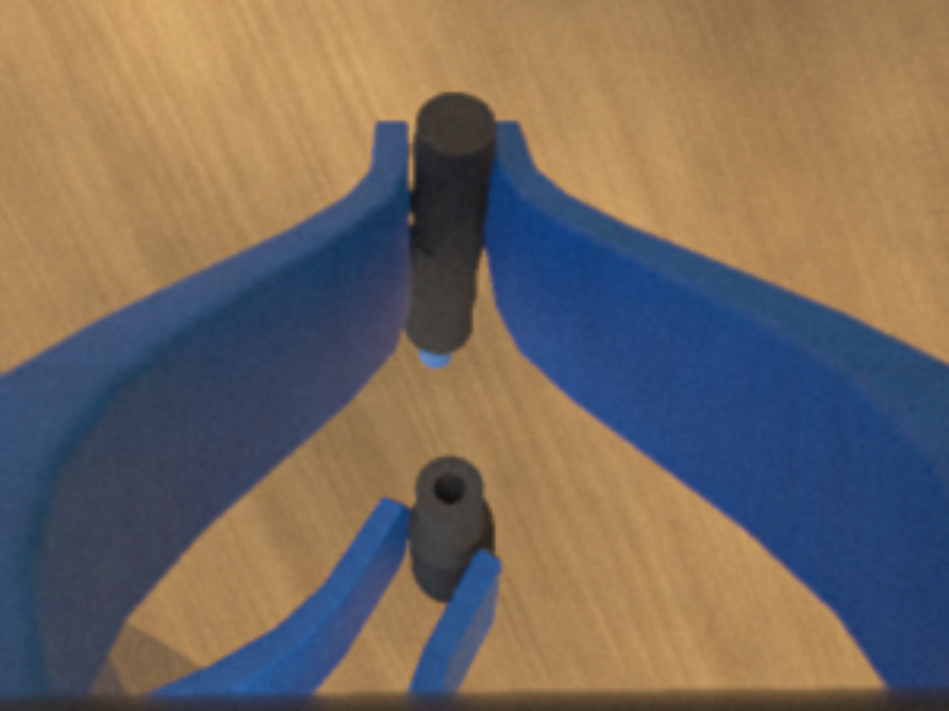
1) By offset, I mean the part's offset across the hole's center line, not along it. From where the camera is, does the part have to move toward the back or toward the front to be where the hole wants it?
front
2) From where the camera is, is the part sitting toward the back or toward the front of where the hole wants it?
back
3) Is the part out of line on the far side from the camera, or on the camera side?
On the far side from the camera, 2.2 mm.
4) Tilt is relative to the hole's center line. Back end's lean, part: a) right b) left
a
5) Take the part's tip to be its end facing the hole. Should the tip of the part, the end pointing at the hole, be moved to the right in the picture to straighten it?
Yes
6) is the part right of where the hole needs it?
no
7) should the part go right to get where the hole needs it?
yes
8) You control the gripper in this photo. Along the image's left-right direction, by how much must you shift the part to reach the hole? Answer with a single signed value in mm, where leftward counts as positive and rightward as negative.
-1.1 mm
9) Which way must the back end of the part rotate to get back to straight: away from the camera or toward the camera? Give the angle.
Away from the camera, 6°
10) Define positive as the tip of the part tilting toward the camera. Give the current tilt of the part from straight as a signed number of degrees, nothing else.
-6
